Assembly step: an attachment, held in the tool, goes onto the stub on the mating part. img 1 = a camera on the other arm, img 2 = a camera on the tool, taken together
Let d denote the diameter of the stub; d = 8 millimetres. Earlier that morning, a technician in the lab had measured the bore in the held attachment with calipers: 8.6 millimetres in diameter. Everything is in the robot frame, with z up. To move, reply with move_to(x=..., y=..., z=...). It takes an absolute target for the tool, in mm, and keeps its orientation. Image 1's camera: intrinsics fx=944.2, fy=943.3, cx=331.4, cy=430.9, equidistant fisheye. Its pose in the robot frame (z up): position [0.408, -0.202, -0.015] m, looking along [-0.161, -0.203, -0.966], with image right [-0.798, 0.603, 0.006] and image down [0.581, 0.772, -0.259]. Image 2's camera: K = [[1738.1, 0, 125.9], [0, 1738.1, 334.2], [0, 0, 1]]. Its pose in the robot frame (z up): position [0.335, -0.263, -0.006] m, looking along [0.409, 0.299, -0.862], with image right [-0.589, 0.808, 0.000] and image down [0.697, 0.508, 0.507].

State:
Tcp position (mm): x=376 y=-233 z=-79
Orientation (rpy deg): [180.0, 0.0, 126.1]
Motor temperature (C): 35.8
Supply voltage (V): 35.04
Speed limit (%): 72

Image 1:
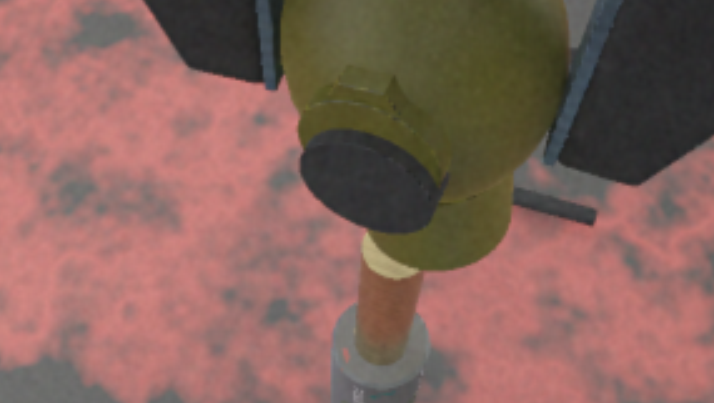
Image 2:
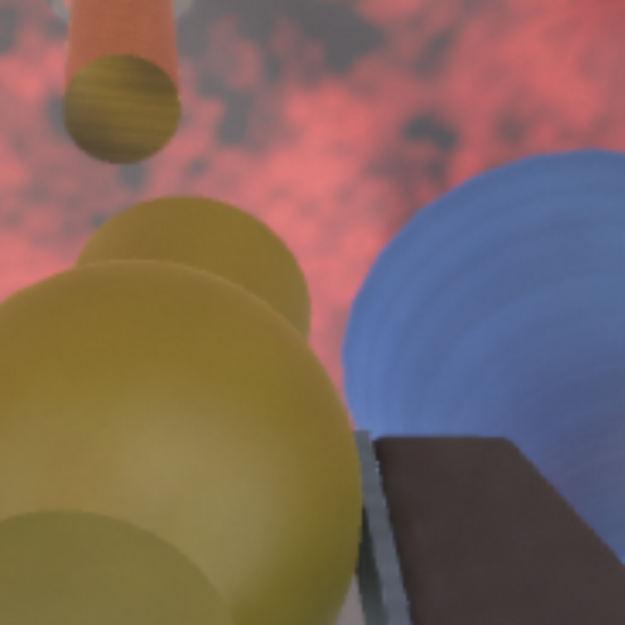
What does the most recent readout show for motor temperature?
35.8 C

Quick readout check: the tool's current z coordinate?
-79 mm

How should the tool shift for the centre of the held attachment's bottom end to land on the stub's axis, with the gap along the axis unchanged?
move_to(x=375, y=-239, z=-79)
